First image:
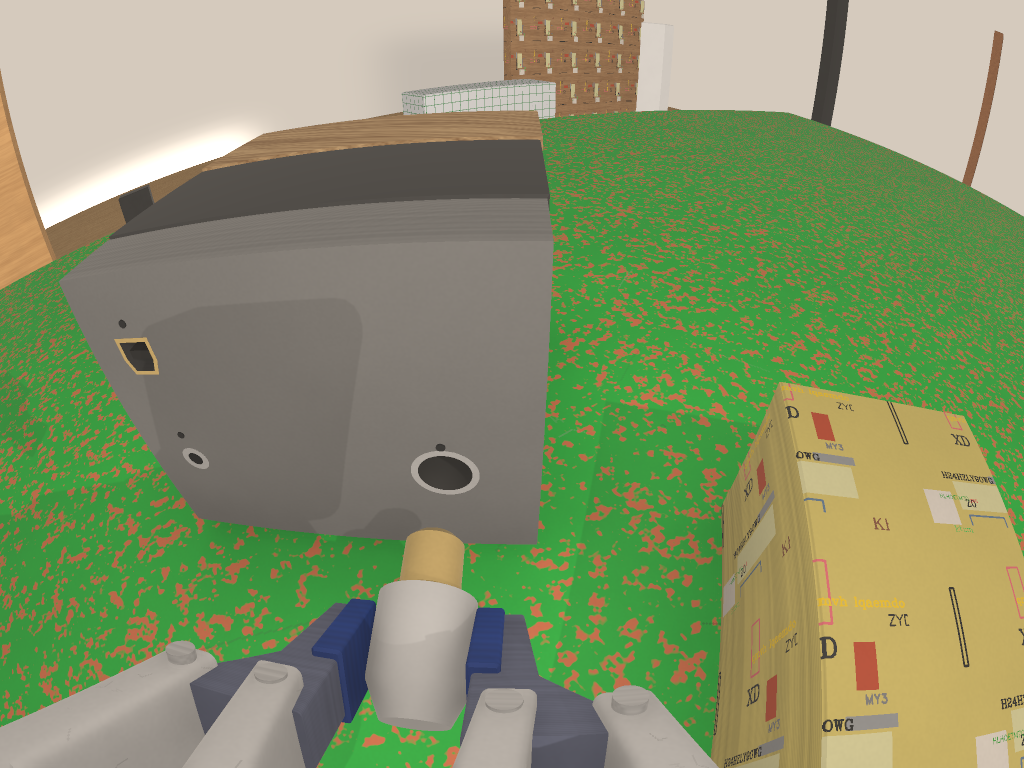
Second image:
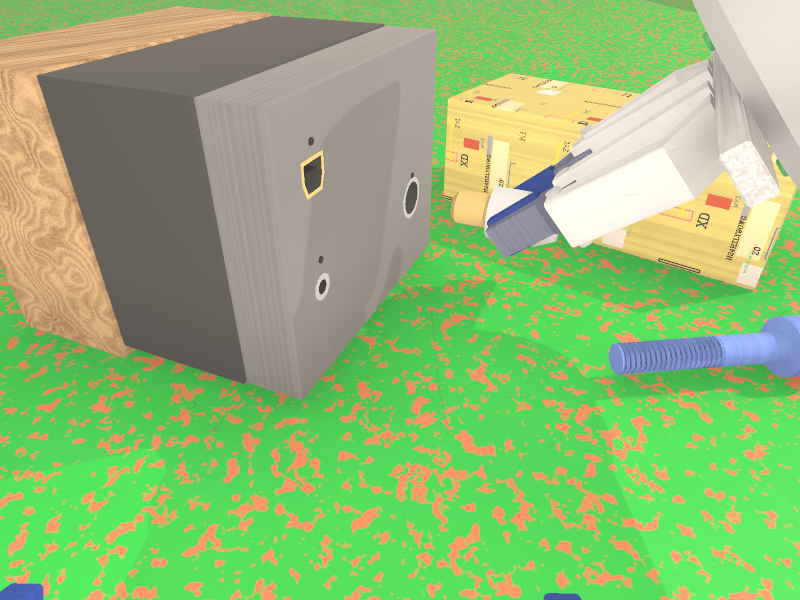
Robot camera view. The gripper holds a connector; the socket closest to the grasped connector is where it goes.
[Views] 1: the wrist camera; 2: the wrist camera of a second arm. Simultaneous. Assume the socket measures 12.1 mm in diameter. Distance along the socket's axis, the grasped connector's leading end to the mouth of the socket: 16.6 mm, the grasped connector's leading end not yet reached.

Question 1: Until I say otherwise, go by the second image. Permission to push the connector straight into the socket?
Yes. It's lined up and straight, so guide it straight in.
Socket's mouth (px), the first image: (445,473)
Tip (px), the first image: (436,538)
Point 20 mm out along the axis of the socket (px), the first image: (434,552)
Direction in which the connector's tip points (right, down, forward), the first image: [0.02, -0.65, 0.76]
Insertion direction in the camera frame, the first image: [0.02, -0.65, 0.76]
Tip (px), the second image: (454,205)
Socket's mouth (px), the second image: (411,197)
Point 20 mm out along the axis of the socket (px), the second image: (463,207)
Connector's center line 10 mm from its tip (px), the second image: (481,210)
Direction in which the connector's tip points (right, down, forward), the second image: [-0.92, -0.22, 0.33]
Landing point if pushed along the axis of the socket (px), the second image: (411,197)
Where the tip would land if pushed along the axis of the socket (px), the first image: (444,473)
